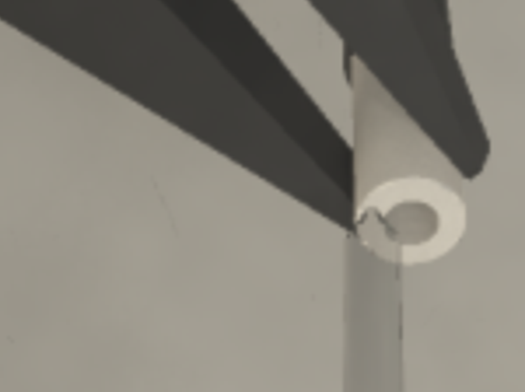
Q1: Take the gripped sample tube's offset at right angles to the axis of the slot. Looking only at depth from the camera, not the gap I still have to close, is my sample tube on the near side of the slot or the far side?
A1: It's on the near side.
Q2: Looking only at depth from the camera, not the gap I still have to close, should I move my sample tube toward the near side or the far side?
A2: Toward the far side.
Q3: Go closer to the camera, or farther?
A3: Farther.
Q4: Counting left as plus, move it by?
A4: -6.0 mm
